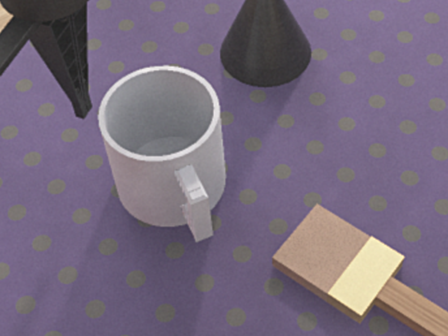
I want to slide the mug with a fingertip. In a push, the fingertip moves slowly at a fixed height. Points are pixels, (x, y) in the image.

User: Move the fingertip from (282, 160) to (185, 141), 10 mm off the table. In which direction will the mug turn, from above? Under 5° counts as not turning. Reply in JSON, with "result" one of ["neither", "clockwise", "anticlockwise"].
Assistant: {"result": "anticlockwise"}
